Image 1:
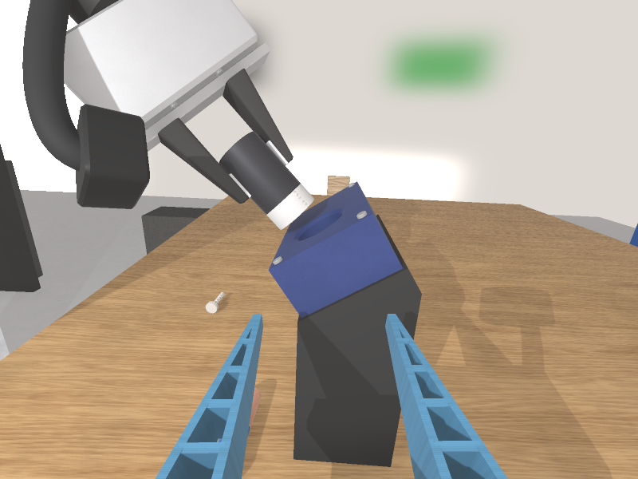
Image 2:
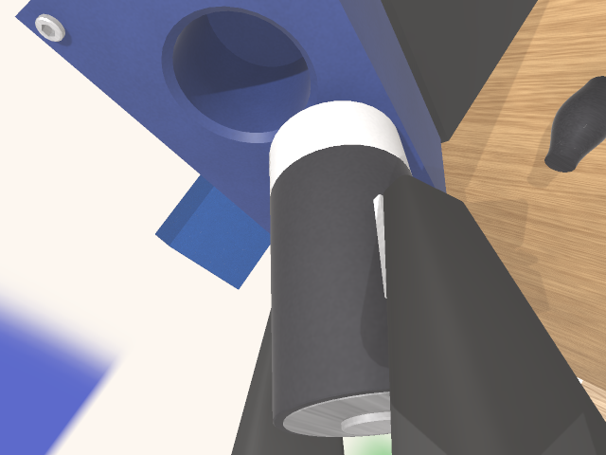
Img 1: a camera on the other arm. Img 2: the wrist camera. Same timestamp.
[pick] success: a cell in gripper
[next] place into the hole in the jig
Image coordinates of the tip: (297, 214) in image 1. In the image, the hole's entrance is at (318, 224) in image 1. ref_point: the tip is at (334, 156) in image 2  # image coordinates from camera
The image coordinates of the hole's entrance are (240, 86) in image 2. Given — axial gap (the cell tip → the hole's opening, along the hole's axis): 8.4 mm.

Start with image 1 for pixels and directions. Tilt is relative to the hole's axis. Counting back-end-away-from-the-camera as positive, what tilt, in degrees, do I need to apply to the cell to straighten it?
-4 degrees
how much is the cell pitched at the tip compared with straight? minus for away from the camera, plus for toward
+4°
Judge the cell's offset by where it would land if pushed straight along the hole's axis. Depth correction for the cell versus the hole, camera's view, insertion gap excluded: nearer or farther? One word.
nearer
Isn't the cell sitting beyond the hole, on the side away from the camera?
Yes
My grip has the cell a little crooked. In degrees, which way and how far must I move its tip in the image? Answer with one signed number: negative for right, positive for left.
11°
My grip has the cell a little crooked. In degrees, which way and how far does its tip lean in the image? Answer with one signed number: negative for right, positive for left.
-11°
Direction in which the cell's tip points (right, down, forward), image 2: [-0.06, -0.79, 0.61]
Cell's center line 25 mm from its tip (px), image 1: (273, 188)
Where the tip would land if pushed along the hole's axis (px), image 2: (336, 132)
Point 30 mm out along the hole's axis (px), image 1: (294, 183)
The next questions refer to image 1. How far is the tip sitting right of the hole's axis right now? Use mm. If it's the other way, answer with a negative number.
-9
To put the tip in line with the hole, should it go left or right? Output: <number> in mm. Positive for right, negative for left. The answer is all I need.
9
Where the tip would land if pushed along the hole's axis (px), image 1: (303, 224)
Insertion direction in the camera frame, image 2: [0.11, -0.83, 0.54]
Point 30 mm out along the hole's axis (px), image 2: (210, 181)
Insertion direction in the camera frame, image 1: [0.51, 0.82, 0.26]
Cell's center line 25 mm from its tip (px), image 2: (347, 235)
